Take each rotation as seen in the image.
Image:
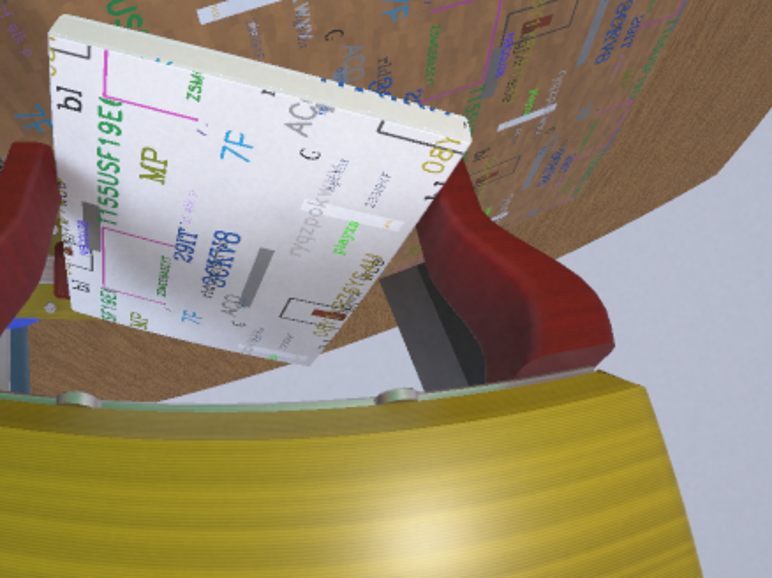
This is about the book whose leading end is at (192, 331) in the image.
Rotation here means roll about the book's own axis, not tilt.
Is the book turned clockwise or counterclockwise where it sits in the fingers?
Clockwise

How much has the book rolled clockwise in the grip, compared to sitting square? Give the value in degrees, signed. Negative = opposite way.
9.9
